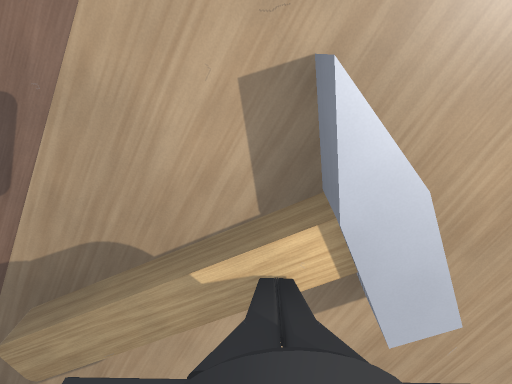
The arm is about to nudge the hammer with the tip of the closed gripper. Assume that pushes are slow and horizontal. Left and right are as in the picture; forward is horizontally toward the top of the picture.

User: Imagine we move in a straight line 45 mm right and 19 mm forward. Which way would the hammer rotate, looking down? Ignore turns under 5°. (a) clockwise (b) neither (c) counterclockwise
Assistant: b

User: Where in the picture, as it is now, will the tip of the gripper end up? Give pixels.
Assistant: (392, 242)

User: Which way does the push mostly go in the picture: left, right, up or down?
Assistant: right
